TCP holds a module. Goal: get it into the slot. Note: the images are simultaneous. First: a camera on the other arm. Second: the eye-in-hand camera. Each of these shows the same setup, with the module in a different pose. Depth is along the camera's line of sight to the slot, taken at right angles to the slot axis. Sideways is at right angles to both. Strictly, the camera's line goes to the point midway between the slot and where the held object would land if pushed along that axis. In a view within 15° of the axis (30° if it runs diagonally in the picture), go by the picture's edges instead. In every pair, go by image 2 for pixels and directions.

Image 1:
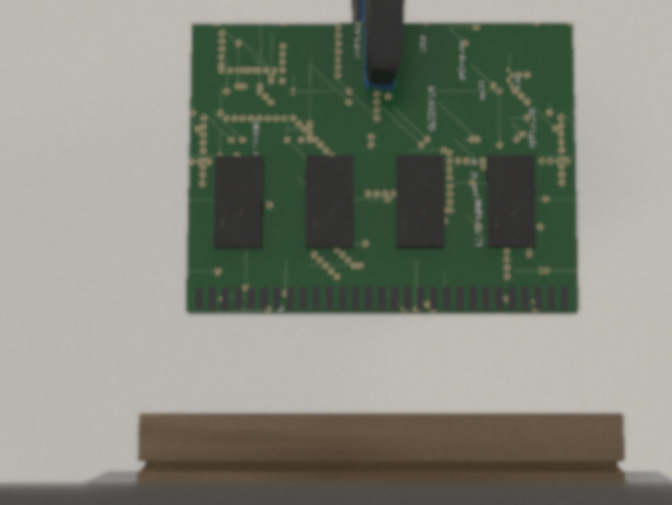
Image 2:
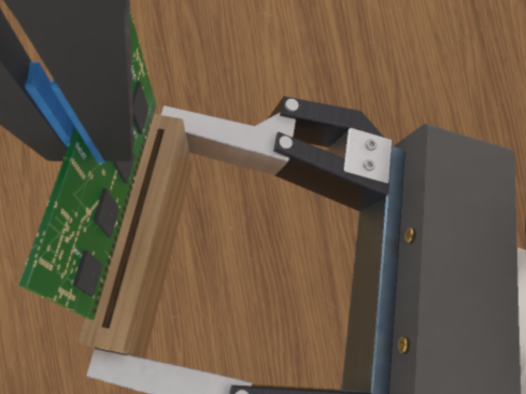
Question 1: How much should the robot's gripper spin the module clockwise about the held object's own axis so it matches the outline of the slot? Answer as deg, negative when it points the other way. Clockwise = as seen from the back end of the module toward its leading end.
0
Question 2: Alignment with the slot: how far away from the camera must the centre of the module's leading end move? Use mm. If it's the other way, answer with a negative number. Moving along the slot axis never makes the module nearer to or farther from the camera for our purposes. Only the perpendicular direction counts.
0
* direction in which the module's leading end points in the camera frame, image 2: [0.00, 0.42, 0.91]

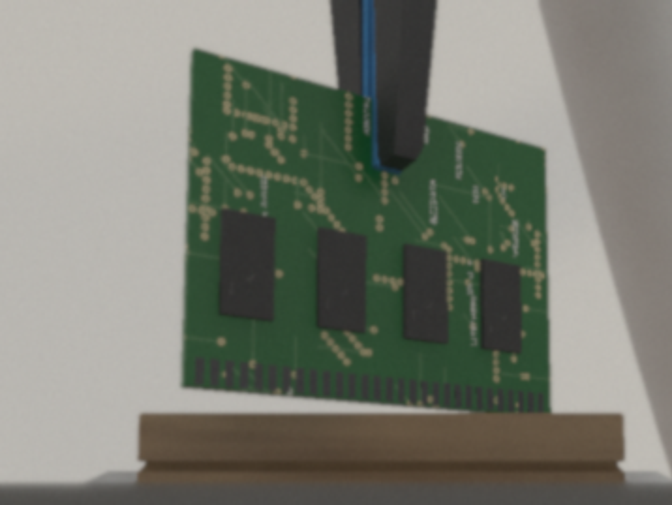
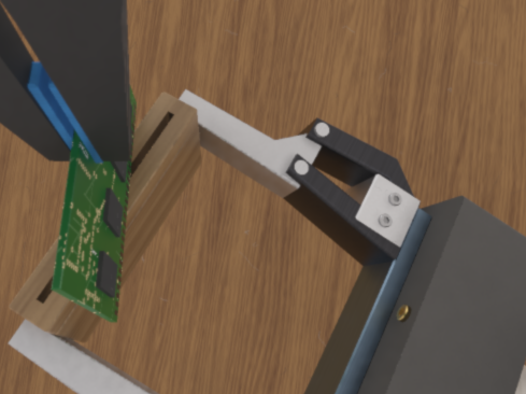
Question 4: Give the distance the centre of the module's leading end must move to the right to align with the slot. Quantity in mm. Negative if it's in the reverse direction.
-3
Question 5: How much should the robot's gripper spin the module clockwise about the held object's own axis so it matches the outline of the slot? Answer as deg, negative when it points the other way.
29
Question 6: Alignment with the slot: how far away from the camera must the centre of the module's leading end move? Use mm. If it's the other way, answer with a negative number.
3
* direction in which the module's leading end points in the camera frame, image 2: [0.00, 0.42, 0.91]

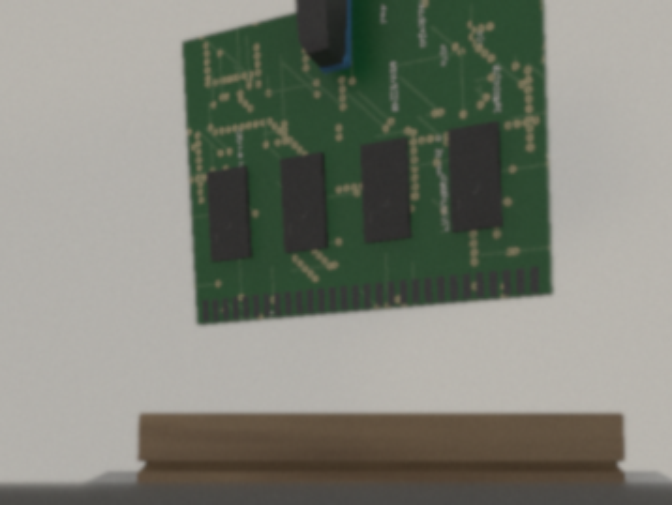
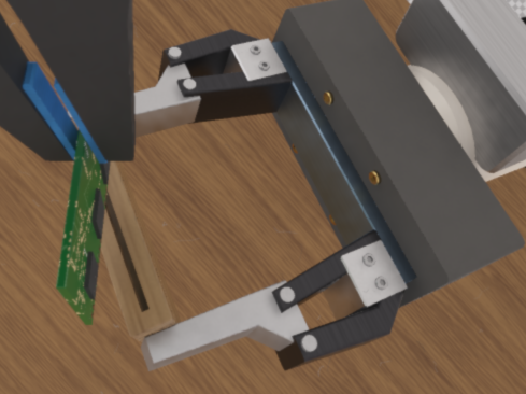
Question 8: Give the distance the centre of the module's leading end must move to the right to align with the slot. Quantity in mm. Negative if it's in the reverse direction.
-2
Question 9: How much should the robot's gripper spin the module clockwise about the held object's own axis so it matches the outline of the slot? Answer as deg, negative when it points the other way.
-24
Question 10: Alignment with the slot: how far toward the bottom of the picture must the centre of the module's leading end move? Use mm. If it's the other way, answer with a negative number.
-3
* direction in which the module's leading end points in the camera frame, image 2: [-0.14, 0.44, 0.89]

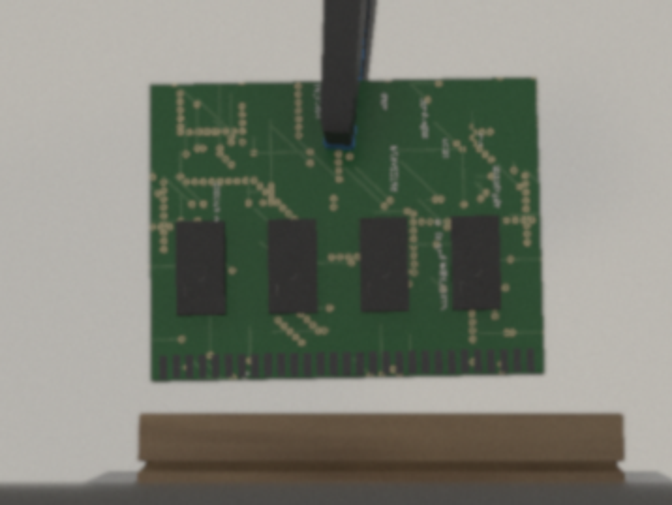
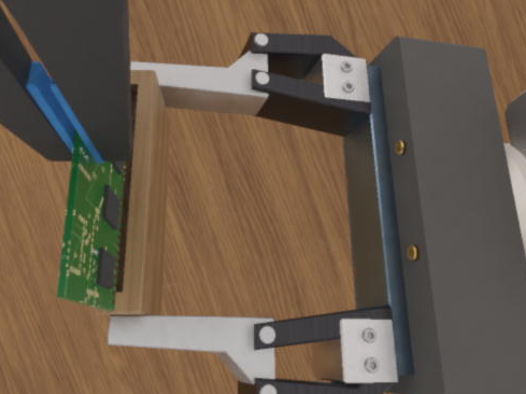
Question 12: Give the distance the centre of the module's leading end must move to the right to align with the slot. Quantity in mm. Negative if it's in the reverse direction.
0
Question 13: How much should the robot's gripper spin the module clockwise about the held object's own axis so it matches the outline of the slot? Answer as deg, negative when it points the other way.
0
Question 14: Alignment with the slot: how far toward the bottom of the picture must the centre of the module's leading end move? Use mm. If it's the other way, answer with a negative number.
-5
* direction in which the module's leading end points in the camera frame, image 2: [-0.03, 0.35, 0.94]

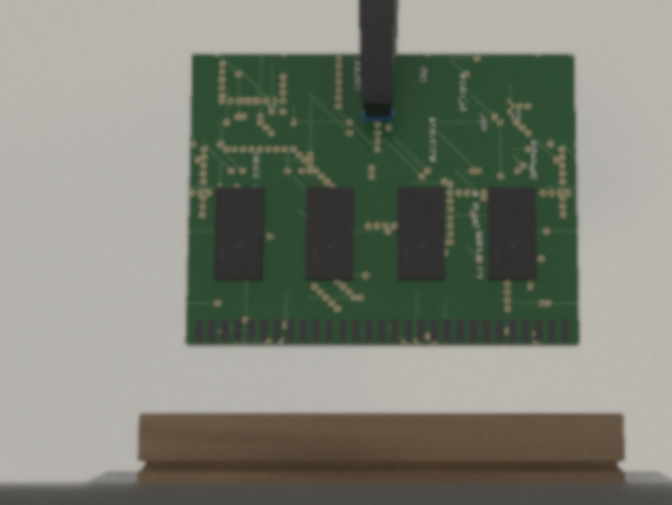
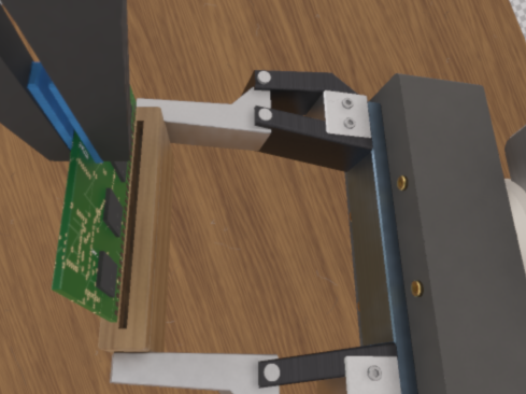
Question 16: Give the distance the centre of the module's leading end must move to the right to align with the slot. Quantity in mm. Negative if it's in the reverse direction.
0
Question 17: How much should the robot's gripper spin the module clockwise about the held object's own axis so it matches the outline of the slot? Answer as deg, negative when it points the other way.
0
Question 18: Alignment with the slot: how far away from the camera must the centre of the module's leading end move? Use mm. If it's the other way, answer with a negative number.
0
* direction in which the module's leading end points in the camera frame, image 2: [0.00, 0.42, 0.91]
